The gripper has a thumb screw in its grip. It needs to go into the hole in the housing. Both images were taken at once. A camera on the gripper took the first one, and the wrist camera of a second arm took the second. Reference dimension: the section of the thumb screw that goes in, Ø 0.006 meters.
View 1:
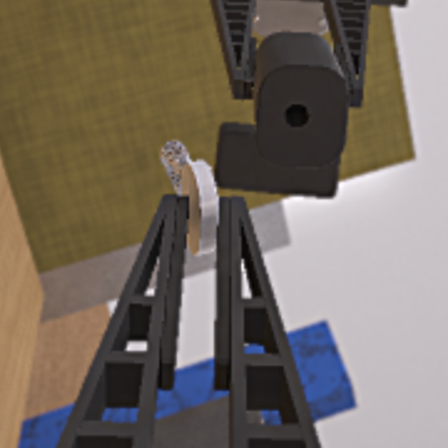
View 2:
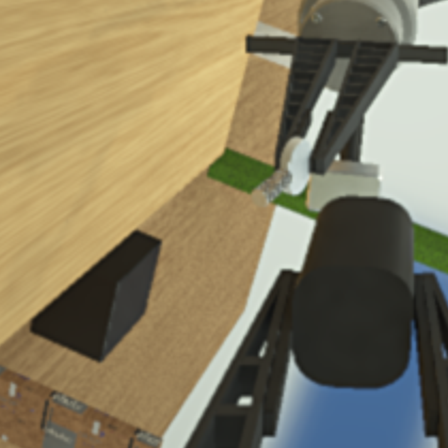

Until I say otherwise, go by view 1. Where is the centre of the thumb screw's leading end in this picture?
(172, 151)
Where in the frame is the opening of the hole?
(296, 115)
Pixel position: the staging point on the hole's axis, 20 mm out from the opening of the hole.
(304, 152)
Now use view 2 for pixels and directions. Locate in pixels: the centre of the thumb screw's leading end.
(258, 199)
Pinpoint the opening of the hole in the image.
(357, 249)
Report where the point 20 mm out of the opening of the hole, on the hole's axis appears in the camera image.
(363, 209)
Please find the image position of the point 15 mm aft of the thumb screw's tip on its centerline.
(287, 174)
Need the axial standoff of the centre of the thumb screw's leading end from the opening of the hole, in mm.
23
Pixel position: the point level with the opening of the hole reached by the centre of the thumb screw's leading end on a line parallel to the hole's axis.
(235, 243)
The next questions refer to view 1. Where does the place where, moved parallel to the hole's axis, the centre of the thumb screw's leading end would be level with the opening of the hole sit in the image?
(180, 109)
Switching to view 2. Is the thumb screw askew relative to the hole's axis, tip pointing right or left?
Left
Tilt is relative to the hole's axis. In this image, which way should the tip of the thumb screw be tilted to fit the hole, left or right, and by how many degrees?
Right, 18.8 degrees
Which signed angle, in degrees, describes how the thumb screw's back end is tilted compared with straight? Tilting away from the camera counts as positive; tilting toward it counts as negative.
-11.5°
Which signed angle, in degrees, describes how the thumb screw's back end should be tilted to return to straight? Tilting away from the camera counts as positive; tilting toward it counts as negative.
+11.5°
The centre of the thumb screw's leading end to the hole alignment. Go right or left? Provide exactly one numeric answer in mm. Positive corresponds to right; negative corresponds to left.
30
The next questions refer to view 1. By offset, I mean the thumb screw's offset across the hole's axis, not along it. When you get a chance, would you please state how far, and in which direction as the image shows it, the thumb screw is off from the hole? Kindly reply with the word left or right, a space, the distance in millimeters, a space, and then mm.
left 31 mm
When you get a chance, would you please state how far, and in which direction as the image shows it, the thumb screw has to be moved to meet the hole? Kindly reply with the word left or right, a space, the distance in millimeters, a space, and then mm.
right 31 mm
